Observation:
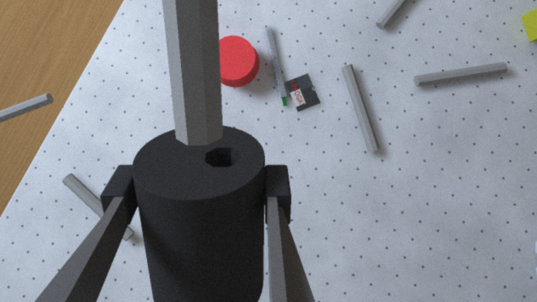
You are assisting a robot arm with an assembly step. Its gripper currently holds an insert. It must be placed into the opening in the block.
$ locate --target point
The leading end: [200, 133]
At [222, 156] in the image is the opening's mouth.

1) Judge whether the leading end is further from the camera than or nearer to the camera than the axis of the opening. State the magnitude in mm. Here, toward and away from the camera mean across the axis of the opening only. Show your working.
Leading end at [200, 133], opening at [222, 156]
Gap along the axis ≈ 27.3 mm
Pushed straight in, it lands at [206, 224]
Its miss has a component of 64.8 px nearer to the camera
Scale that way ≈ 2.14 px/mm
Offset = 64.8 / 2.14 = 30.3 mm
Answer: 30.3 mm nearer
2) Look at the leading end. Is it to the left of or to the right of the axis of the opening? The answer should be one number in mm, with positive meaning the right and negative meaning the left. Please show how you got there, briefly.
Leading end at [200, 133], opening at [222, 156]
Gap along the axis ≈ 27.3 mm
Pushed straight in, it lands at [206, 224]
Its miss has a component of 19.4 px to the left
Scale that way ≈ 3.37 px/mm
Offset = 19.4 / 3.37 = 5.8 mm
Answer: -5.8
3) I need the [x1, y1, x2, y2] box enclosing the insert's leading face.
[176, 122, 222, 145]
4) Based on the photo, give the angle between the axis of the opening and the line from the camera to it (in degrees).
56
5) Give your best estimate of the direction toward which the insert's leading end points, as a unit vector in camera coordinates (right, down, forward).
[0.00, 0.92, 0.40]
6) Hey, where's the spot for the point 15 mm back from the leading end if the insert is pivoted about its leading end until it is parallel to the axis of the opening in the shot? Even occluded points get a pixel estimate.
[195, 72]
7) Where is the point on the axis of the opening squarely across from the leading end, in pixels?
[219, 82]
